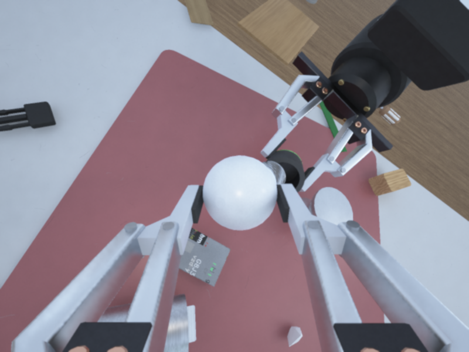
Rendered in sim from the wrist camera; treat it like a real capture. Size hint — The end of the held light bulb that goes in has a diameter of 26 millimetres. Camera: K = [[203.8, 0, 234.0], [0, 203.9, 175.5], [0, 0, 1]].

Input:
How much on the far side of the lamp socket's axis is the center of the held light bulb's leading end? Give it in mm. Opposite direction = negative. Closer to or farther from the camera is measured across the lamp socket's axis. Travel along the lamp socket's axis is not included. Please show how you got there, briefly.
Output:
Leading end at (270, 176), lamp socket at (282, 178)
Gap along the axis ≈ 3.5 mm
Pushed straight in, it lands at (270, 175)
Its miss has a component of 1.2 px to the near side
Scale that way ≈ 1.17 px/mm
Offset = 1.2 / 1.17 = 1.0 mm
Answer: -1.0

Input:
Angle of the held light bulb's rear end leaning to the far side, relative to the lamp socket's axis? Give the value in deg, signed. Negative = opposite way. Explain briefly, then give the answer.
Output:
Leading end at (270, 176)
50 mm back along its center line: (242, 191)
If it were straight, that would be at (263, 204)
The difference has a component of 8.1 px to the near side
At about 1.56 px/mm, that's 8.1 / 1.56 = 5.2 mm
Its rear end leans asin(5.2 / 50) = 6° that way, so its leading end points to the far side
Answer: -6

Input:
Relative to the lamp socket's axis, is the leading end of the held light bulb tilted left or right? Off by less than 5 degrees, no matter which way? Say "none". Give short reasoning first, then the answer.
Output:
Leading end at (270, 176)
50 mm back along its center line: (242, 191)
If it were straight, that would be at (263, 204)
The difference has a component of 22.8 px left
At about 1.73 px/mm, that's 22.8 / 1.73 = 13.2 mm
Its rear end leans asin(13.2 / 50) = 15° that way, so its leading end points right
Answer: Right

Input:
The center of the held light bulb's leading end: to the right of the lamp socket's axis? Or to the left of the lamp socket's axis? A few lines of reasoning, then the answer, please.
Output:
Leading end at (270, 176), lamp socket at (282, 178)
Gap along the axis ≈ 3.5 mm
Pushed straight in, it lands at (270, 175)
Its miss has a component of 12.2 px left
Scale that way ≈ 1.26 px/mm
Offset = 12.2 / 1.26 = 9.7 mm
Answer: Left
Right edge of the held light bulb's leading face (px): (284, 179)
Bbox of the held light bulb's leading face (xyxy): [256, 161, 285, 190]
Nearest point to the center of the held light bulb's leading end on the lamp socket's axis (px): (282, 179)
